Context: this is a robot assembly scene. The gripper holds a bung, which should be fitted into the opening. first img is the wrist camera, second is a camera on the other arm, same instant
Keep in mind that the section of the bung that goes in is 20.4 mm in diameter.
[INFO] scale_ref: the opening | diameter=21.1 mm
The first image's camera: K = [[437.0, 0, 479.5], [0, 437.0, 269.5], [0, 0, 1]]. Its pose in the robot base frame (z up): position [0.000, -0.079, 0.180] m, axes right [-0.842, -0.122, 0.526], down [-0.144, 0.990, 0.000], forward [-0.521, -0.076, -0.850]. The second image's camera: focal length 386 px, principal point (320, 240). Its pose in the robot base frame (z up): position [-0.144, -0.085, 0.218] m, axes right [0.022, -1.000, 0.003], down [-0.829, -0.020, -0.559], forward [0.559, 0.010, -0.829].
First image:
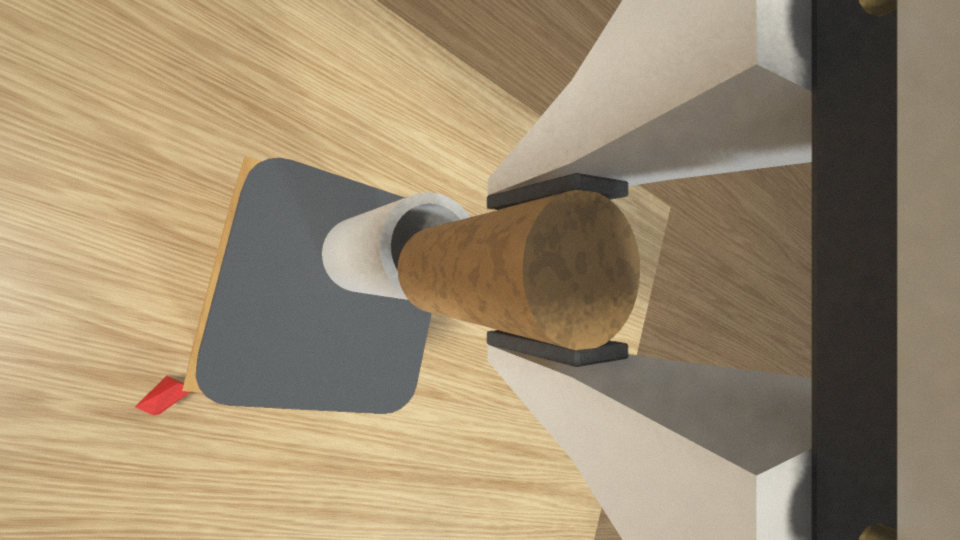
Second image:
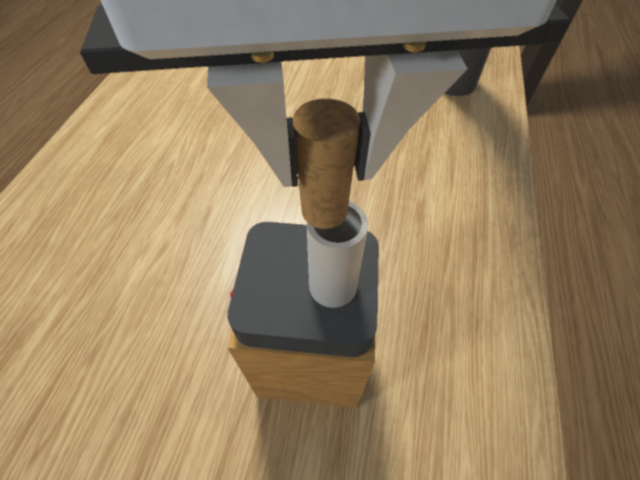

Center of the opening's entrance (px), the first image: (432, 247)
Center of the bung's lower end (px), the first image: (438, 270)
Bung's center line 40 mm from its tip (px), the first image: (558, 269)
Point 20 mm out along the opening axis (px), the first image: (475, 243)
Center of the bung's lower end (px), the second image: (324, 209)
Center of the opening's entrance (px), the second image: (337, 222)
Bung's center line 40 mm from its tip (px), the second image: (326, 133)
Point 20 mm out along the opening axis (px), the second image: (339, 191)
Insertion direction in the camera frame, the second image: [0.00, 0.56, 0.83]
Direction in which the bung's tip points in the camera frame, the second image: [0.00, 0.57, 0.82]
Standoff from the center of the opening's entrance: 7 mm
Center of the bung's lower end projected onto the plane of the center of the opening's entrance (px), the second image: (324, 220)
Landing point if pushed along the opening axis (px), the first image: (425, 270)
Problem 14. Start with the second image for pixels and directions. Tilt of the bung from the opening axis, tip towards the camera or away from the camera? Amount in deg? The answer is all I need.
Towards, 1°
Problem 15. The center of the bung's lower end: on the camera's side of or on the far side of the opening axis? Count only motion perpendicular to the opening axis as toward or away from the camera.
Far side
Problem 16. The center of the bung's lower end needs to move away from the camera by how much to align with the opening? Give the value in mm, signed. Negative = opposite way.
-1
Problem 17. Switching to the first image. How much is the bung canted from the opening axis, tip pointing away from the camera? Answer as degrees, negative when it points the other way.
1
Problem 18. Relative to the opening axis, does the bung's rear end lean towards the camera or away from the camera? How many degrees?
Towards, 1°
